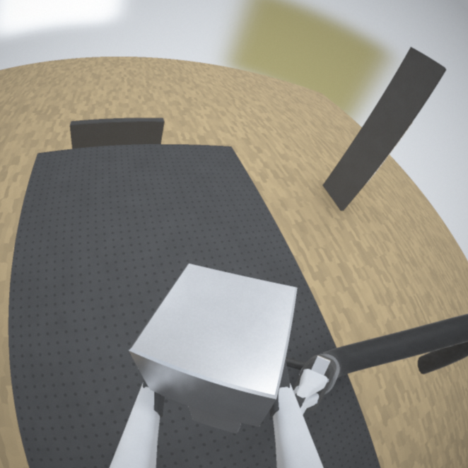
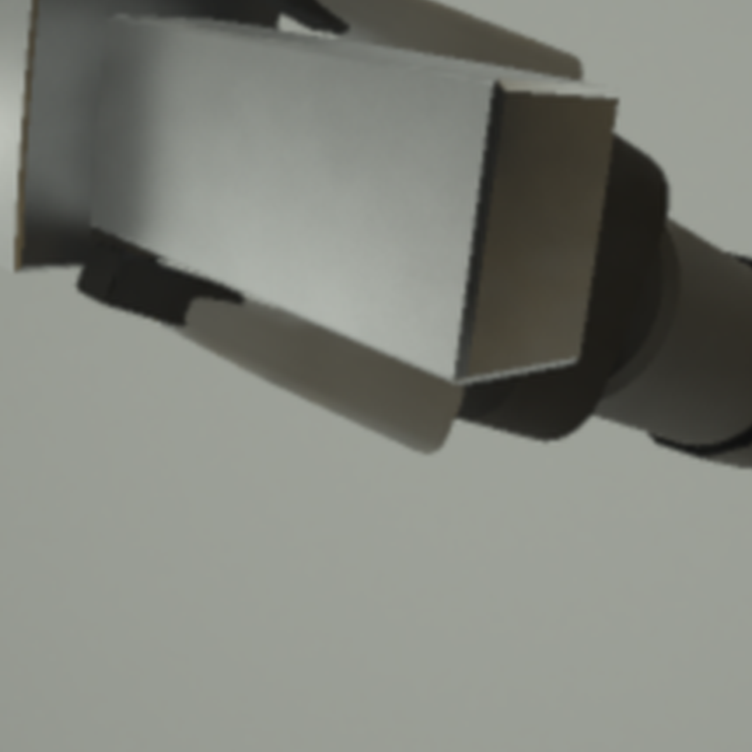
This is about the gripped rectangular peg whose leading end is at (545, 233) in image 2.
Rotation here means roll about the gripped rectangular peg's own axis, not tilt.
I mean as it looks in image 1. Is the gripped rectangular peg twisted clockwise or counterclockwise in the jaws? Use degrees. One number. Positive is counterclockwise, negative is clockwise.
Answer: -19.4
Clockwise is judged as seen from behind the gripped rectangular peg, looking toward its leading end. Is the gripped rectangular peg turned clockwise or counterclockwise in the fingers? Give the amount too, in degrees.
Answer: 19.4 degrees clockwise
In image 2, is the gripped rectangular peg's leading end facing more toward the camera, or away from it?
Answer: Toward
